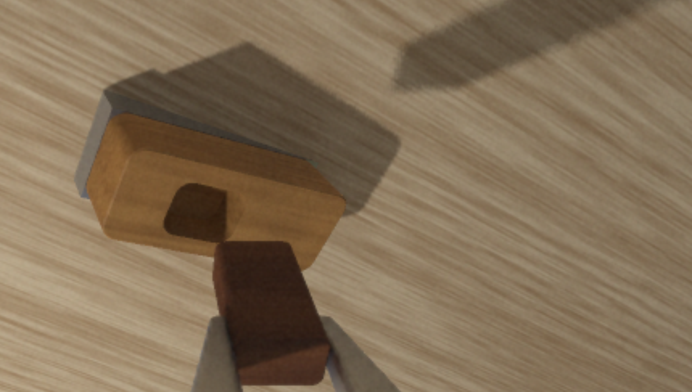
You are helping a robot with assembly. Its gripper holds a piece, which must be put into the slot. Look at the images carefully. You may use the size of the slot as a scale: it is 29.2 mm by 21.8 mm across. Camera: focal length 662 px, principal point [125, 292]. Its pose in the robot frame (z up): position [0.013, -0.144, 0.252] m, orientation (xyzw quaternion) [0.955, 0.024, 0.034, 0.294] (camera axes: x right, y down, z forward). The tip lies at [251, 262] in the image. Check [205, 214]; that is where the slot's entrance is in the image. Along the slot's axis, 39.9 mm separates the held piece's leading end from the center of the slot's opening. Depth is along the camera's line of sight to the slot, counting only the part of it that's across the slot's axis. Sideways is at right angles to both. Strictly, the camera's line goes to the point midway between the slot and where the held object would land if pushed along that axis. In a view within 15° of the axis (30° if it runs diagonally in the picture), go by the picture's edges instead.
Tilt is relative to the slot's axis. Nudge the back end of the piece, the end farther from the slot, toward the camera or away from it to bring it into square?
Away from it
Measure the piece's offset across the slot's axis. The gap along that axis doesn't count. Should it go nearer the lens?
No
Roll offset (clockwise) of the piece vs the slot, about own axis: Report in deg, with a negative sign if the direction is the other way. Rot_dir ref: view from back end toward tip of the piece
-20.0
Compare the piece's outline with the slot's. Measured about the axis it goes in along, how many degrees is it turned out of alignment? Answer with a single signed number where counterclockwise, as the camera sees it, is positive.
+20.0 degrees
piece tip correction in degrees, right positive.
-9.6
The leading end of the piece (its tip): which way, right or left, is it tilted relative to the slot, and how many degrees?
Right, 9.6°
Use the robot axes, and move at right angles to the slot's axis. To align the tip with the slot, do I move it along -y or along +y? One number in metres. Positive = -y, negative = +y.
+0.0062
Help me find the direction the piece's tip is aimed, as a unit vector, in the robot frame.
[0.05, 0.01, -1.00]
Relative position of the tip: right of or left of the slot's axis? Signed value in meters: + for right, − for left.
+0.0038
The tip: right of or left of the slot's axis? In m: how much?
Right, 0.0038 m
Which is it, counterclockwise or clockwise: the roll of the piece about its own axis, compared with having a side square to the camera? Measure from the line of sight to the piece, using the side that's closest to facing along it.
Clockwise
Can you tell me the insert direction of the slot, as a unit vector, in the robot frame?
[-0.19, 0.06, -0.98]
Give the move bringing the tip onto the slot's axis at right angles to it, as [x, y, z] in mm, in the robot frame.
[-0.2, -6.2, -0.3]
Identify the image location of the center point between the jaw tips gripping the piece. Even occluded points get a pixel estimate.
[269, 322]
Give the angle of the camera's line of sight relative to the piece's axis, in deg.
33.6°
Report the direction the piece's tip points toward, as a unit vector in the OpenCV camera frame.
[0.00, -0.57, 0.82]
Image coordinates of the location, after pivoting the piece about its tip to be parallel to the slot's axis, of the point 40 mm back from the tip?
[309, 348]
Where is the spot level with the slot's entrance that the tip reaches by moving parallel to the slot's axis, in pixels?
[208, 199]
